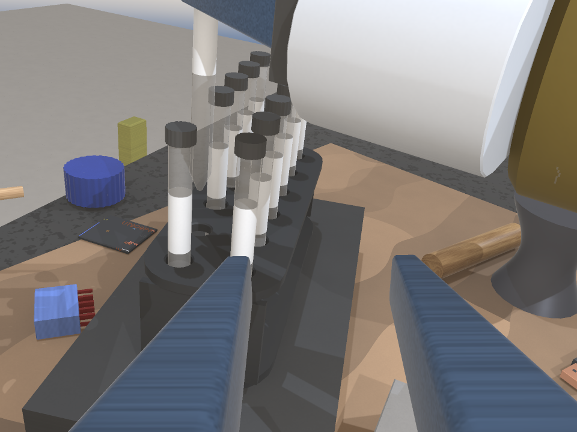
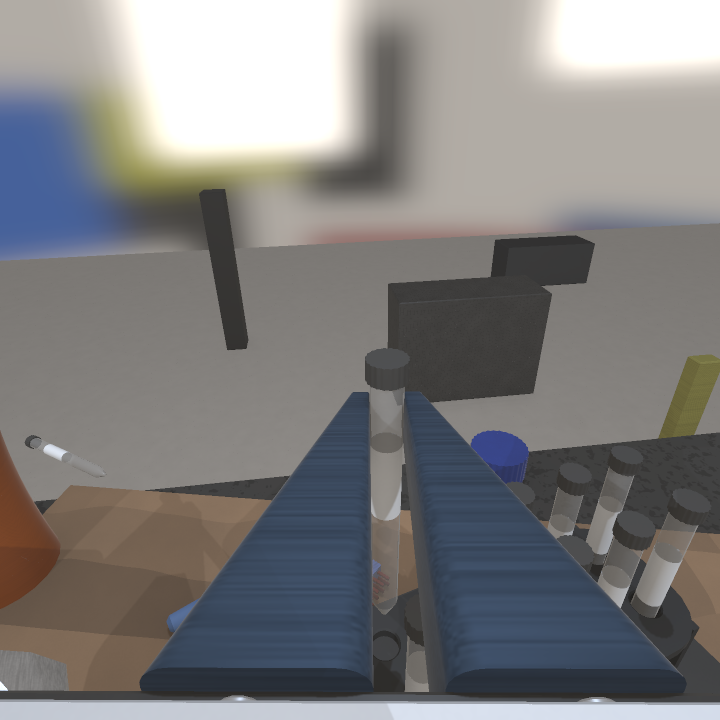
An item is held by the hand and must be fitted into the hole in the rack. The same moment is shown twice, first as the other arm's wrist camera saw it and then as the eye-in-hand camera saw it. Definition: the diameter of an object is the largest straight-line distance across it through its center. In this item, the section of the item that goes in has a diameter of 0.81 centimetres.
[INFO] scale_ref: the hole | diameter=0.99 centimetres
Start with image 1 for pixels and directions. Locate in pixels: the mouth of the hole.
[199, 228]
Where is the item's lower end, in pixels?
[199, 189]
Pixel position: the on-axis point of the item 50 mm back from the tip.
[204, 59]
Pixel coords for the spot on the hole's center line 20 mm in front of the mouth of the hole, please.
[200, 184]
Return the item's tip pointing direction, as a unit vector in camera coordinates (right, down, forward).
[-0.11, 0.87, 0.47]
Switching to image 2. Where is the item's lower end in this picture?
[384, 611]
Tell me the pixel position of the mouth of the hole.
[384, 644]
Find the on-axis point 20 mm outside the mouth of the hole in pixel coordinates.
[384, 607]
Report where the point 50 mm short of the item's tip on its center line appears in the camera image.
[385, 496]
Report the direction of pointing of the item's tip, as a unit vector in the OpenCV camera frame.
[0.02, 0.88, 0.48]
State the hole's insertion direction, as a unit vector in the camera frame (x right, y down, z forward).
[0.02, 0.88, 0.48]
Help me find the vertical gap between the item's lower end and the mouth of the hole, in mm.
18 mm
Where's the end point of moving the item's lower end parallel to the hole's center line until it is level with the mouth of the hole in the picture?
[384, 643]
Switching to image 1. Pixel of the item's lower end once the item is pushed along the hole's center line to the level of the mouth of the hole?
[198, 228]
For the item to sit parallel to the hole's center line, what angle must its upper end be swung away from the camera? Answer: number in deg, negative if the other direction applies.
0
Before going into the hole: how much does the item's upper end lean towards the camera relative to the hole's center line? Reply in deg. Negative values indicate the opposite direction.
0
